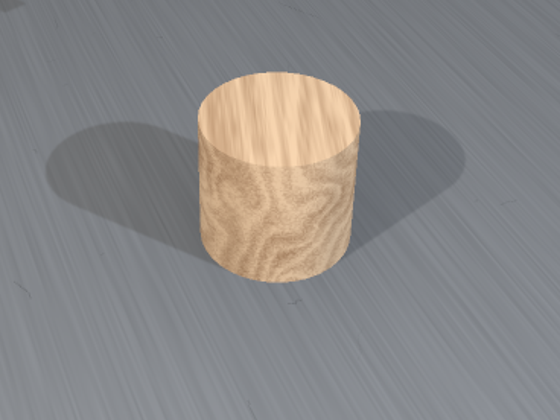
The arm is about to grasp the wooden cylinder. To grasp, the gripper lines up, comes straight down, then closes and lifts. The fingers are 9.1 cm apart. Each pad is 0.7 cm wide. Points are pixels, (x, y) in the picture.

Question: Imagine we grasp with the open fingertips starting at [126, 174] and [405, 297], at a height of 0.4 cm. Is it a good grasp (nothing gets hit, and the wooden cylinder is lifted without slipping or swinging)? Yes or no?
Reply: Yes
